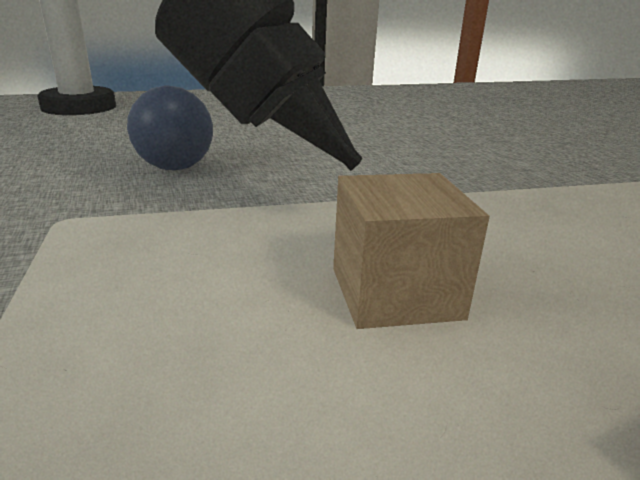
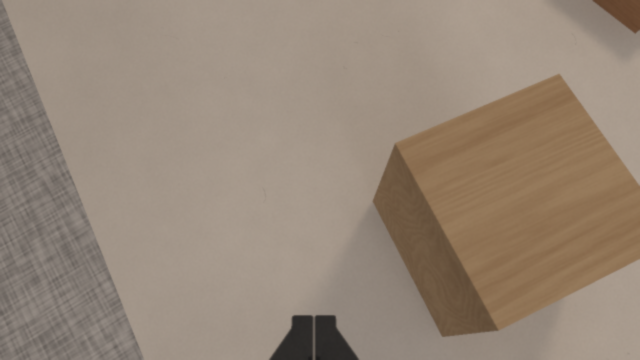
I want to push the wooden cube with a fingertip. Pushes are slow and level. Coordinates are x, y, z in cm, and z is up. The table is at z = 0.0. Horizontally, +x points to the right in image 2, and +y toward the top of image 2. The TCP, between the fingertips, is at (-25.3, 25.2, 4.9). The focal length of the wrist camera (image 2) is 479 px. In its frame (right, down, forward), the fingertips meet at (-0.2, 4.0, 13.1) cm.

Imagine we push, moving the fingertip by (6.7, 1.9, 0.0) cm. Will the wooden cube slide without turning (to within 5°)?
No

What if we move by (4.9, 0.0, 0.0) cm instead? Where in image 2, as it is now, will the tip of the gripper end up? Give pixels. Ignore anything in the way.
(490, 325)

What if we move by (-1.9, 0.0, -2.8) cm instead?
(257, 328)
